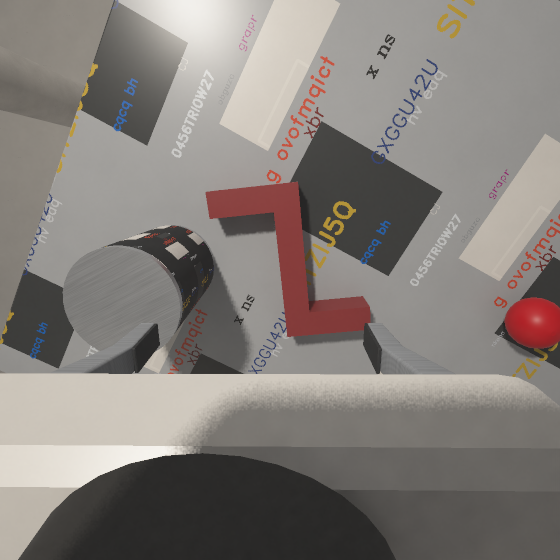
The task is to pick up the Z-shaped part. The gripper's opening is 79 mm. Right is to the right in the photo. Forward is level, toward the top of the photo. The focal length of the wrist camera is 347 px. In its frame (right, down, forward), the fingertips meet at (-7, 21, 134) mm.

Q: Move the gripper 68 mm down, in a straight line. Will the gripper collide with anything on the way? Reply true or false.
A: false

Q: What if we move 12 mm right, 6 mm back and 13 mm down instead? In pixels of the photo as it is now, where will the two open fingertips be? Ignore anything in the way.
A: (199, 334) and (384, 334)

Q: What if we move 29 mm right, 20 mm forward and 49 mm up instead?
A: (202, 344) and (543, 344)
